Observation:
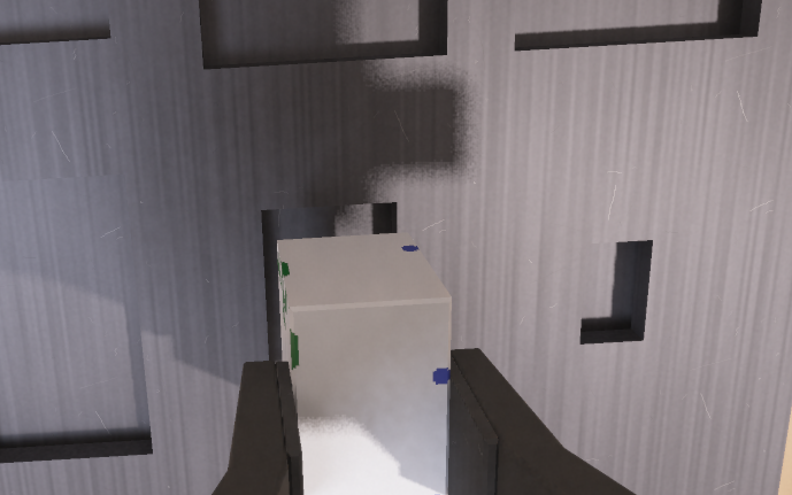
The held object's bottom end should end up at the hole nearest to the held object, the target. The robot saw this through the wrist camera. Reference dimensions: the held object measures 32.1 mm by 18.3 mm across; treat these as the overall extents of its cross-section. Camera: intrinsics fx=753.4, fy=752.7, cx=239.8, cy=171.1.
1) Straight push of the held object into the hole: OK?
Yes. It's lined up and straight, so push it straight in.

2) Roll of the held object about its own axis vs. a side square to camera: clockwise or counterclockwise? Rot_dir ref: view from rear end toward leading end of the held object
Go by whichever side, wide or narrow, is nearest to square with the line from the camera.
clockwise

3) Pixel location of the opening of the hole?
(332,310)

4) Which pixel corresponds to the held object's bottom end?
(344,338)

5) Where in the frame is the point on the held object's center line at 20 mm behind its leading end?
(369,418)

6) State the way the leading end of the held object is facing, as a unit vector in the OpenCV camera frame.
[-0.02, -0.27, 0.96]

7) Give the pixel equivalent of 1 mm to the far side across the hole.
5.8

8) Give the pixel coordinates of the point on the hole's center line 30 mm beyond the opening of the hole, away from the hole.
(366,421)

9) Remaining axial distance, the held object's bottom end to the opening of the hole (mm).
9 mm

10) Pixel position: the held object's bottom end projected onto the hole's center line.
(340,338)

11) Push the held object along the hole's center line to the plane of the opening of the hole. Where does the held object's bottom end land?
(335,310)

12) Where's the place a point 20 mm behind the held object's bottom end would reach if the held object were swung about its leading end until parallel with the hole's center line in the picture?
(369,418)
